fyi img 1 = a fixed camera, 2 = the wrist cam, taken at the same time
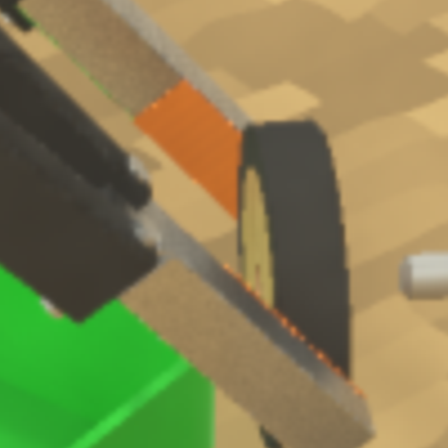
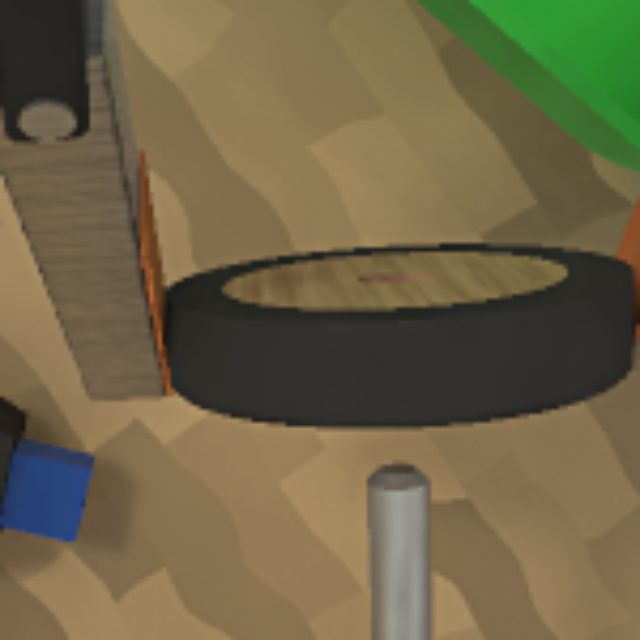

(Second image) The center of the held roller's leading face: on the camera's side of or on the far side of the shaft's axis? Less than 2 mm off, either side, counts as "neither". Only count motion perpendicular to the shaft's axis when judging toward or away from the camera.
neither
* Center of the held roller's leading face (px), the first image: (327,283)
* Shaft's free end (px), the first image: (400,278)
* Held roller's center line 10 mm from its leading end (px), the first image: (262,287)
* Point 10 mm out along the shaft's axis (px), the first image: (336,282)
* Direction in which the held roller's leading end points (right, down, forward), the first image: [0.98, -0.07, 0.20]
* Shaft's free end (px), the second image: (397,469)
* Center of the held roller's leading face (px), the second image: (394,371)
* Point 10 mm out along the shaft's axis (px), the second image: (395,384)
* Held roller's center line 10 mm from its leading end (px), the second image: (392,283)
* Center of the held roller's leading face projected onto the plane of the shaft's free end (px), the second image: (397,469)
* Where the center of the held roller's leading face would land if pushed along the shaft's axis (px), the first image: (400,278)
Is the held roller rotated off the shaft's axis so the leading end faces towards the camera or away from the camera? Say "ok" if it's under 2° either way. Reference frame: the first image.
ok
